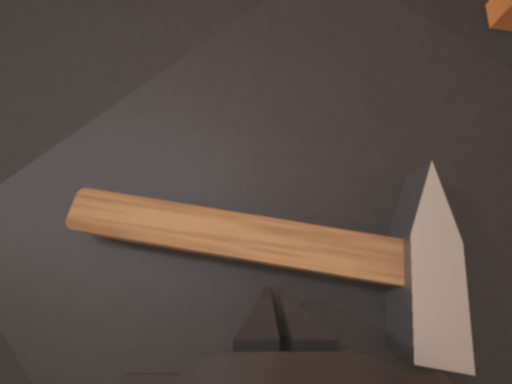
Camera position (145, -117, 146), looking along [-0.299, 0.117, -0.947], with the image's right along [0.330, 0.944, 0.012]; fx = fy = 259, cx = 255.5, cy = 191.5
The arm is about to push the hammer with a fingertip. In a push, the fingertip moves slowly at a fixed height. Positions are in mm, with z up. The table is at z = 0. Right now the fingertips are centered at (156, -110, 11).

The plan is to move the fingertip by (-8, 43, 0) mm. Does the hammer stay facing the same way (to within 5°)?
No
